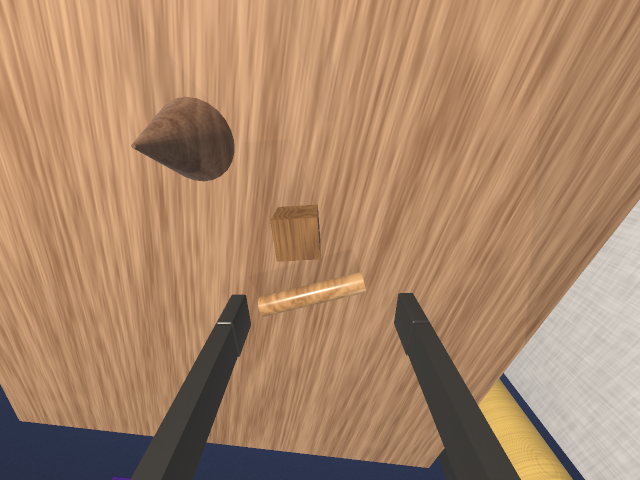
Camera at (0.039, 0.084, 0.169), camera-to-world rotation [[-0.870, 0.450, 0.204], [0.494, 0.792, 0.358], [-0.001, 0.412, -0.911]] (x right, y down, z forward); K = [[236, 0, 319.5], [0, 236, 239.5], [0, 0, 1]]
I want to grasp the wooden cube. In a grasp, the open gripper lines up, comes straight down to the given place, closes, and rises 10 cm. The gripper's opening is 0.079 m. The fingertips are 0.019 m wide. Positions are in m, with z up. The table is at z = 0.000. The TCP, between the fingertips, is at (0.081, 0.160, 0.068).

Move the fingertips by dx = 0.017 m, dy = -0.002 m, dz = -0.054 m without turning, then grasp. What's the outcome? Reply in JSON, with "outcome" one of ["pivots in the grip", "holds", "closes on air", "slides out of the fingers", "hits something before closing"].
{"outcome": "closes on air"}

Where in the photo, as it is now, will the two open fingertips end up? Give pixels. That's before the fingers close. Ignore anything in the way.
(248, 268) and (353, 267)

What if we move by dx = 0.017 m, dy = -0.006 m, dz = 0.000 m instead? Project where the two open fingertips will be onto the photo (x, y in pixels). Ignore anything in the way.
(217, 314) and (362, 313)

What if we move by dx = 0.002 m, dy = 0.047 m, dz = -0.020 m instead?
(295, 338) and (409, 337)
